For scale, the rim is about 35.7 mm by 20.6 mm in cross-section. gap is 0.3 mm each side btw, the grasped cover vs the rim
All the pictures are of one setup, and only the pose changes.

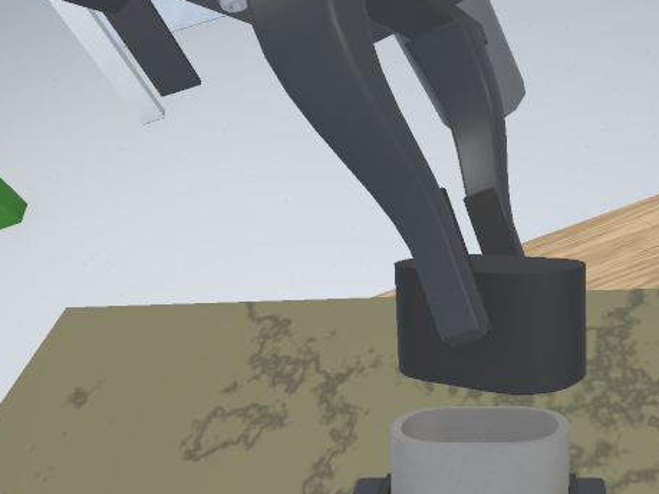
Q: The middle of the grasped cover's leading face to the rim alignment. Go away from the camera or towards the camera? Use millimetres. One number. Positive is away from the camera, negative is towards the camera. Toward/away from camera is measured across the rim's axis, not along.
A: -1
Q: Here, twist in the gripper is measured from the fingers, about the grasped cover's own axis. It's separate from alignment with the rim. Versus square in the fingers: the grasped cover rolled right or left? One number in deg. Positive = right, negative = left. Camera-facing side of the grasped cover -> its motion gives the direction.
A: -14
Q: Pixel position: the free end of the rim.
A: (480, 424)
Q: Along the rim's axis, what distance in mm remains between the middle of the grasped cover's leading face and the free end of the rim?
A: 11 mm

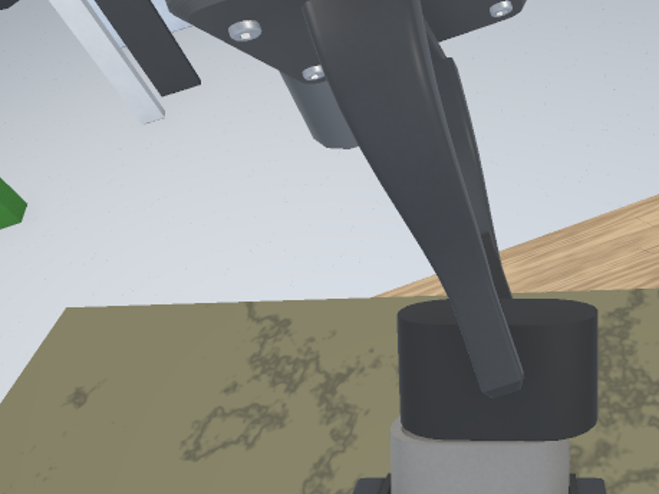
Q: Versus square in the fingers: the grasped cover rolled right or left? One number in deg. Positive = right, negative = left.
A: -3
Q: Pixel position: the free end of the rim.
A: (480, 424)
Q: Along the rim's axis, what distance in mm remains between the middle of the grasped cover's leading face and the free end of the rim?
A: 2 mm

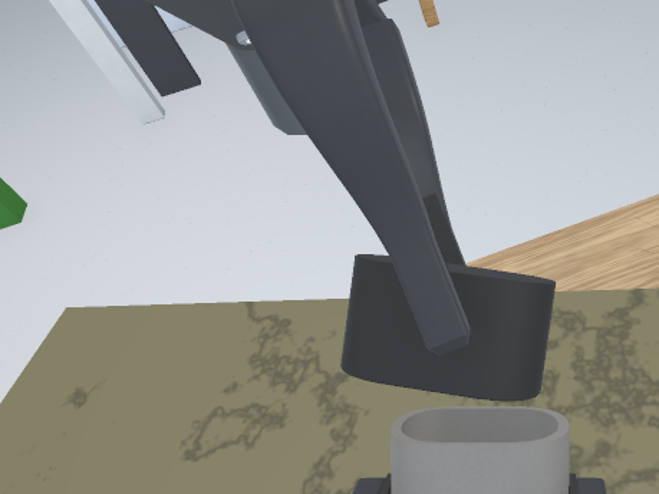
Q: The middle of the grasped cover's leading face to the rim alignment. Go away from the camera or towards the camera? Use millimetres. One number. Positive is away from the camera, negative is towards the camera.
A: 1
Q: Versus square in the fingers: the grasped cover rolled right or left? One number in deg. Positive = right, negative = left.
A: -7
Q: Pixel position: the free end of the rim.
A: (480, 424)
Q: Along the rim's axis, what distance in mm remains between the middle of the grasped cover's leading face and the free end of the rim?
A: 10 mm

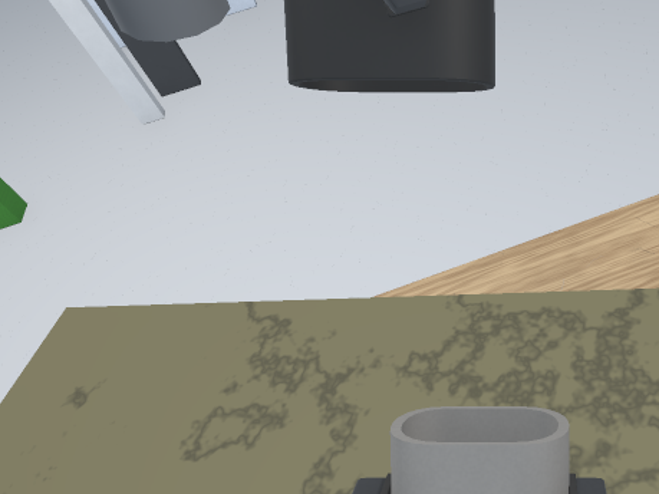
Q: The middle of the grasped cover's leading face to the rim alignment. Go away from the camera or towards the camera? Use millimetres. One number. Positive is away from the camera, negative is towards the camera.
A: -5
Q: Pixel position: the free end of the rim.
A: (480, 424)
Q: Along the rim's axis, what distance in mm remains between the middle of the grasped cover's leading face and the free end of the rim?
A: 67 mm

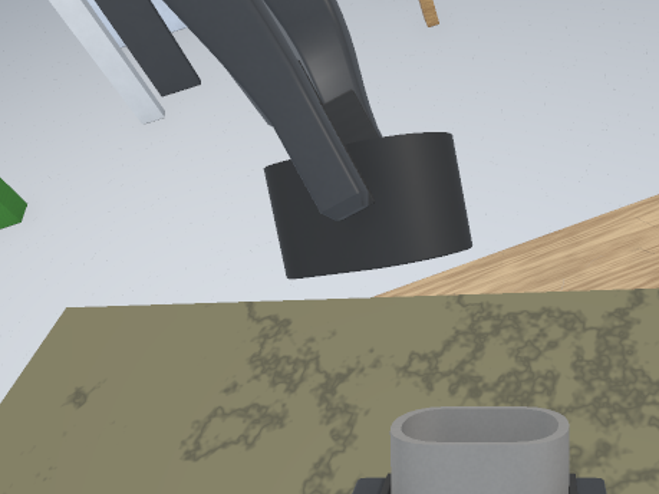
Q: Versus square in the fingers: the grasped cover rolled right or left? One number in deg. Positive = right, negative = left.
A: -30
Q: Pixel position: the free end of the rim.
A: (480, 424)
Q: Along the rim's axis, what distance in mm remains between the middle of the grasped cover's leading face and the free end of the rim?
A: 33 mm

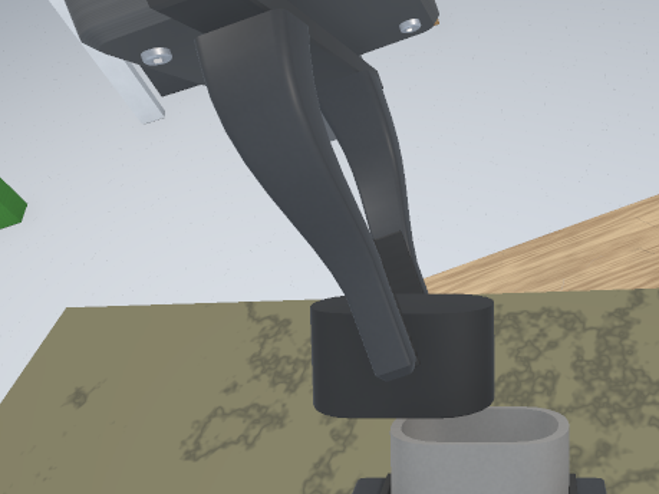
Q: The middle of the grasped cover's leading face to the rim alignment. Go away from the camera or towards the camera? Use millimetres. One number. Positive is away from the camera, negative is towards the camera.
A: -15
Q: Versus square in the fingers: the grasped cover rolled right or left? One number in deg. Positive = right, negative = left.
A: 0
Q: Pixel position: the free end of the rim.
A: (480, 424)
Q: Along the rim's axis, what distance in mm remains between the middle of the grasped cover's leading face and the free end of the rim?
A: 1 mm

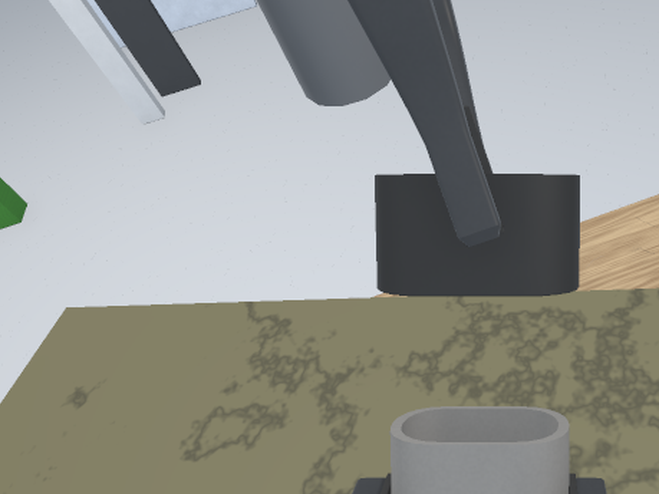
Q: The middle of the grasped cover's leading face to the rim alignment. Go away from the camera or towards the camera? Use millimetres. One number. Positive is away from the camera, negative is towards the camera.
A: 0
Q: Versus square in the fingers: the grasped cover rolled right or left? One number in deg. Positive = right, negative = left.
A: 0
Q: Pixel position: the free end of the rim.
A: (480, 424)
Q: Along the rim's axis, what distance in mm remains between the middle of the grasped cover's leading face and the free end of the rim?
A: 28 mm
